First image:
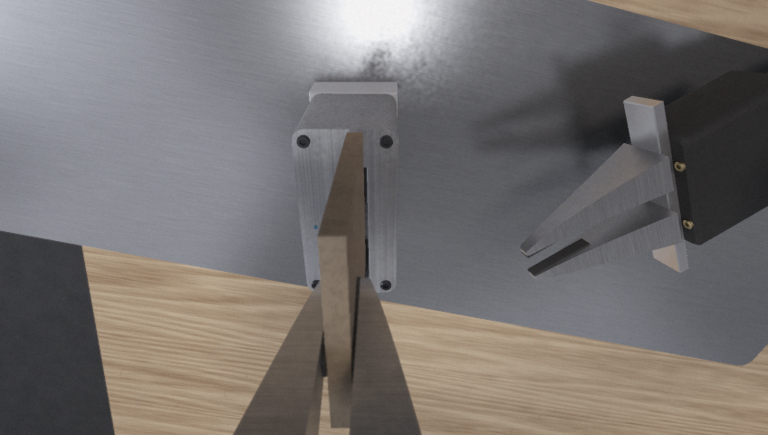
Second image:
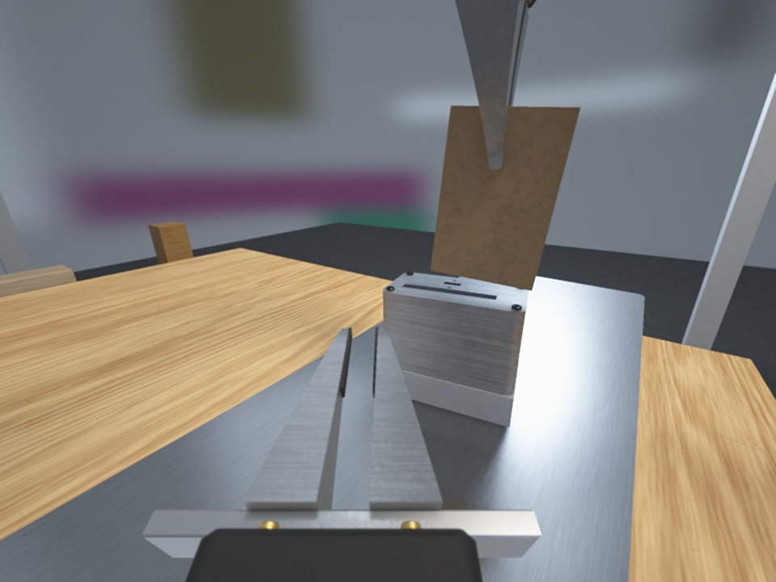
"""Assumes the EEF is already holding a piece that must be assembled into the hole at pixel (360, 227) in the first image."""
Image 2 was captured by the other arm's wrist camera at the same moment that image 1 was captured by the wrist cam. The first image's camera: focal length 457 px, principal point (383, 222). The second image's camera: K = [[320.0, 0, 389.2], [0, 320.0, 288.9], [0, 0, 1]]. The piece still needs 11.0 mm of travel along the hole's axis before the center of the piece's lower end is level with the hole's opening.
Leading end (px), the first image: (356, 201)
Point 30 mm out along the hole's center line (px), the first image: (357, 262)
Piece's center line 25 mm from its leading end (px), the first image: (353, 225)
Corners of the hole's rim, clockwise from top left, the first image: (351, 168), (366, 168), (368, 278), (355, 278)
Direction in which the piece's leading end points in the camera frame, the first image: [0.00, -0.43, 0.90]
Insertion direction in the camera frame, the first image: [0.01, -0.51, 0.86]
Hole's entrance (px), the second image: (446, 290)
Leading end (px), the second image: (479, 278)
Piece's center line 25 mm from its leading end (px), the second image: (486, 240)
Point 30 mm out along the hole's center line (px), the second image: (449, 246)
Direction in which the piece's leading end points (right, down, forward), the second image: [-0.07, 0.92, 0.39]
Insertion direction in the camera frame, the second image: [0.01, 0.94, 0.35]
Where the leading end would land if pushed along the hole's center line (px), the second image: (477, 294)
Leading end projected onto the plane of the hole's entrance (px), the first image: (358, 190)

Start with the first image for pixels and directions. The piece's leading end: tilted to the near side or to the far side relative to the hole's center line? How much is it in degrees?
Far side, 5°

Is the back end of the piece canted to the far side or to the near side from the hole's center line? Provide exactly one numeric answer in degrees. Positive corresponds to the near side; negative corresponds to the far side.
5

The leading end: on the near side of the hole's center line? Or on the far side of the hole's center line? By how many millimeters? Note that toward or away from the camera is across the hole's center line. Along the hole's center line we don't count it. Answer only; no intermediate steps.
Near side, 20.1 mm

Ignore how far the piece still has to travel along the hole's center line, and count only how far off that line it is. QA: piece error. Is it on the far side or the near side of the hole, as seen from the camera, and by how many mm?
Near side, 20.1 mm
